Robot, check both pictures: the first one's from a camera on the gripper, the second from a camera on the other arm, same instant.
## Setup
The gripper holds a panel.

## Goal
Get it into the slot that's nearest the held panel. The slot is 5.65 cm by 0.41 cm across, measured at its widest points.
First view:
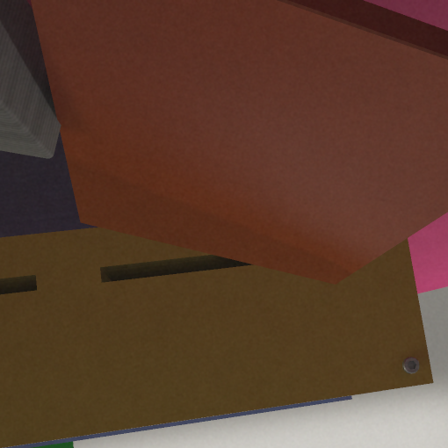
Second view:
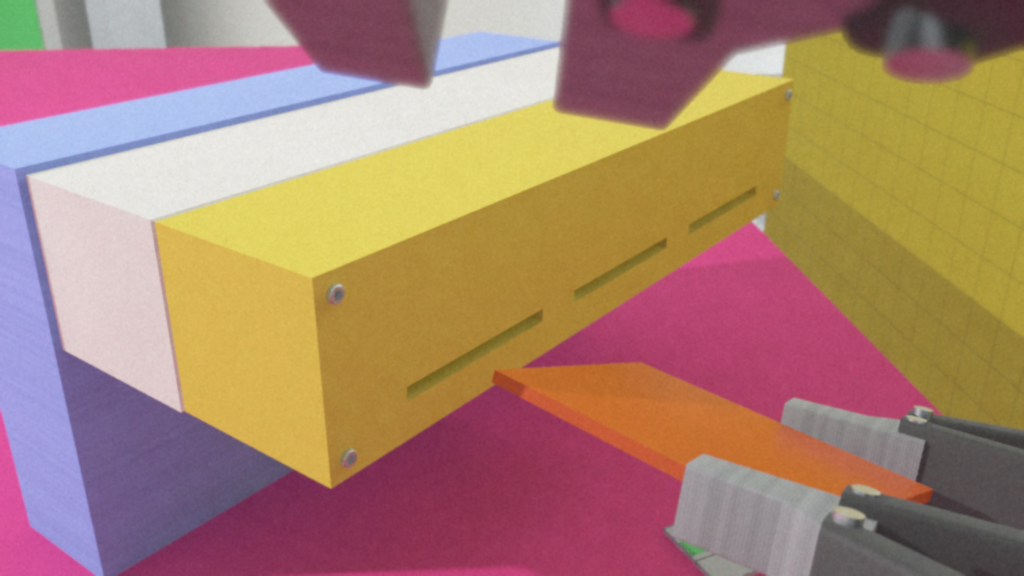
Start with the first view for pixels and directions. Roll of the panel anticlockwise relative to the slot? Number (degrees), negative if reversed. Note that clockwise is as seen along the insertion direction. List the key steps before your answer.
Across its leading end, its midline runs from (82, 216) to (336, 278)
Matched to the slot, that would run from (79, 258) to (336, 239)
So it's rolled about 19° clockwise
Final answer: -19
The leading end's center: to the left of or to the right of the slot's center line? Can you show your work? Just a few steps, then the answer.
Leading end at (215, 248), slot at (210, 262)
Gap along the axis ≈ 29.7 mm
Pushed straight in, it lands at (216, 278)
Its miss has a component of 6.3 px to the right
Scale that way ≈ 3.83 px/mm
Offset = 6.3 / 3.83 = 1.6 mm
Final answer: Right
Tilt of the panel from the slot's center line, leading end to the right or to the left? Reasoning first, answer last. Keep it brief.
Leading end at (215, 248)
50 mm back along its center line: (268, 148)
If it were straight, that would be at (211, 149)
The difference has a component of 57.3 px to the right
At about 7.51 px/mm, that's 57.3 / 7.51 = 7.6 mm
Its tail end leans asin(7.6 / 50) = 9° that way, so its leading end points to the left
Final answer: Left
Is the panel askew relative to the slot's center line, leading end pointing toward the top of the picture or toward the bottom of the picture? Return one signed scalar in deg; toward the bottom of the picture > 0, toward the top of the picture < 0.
1
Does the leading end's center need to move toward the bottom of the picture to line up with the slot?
No
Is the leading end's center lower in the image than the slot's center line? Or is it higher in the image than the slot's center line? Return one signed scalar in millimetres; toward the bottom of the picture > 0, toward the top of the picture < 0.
4.4
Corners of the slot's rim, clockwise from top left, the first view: (100, 267), (314, 242), (316, 257), (101, 282)
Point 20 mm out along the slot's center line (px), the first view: (209, 241)
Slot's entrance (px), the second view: (480, 351)
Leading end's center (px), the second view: (571, 371)
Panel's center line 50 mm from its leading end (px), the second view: (746, 453)
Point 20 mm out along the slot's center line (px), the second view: (541, 374)
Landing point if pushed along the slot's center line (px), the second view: (477, 337)
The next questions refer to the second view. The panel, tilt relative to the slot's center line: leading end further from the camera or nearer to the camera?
Further
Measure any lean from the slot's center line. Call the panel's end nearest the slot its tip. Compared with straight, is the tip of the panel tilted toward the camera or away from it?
The tip is tilted 8° away from the camera.
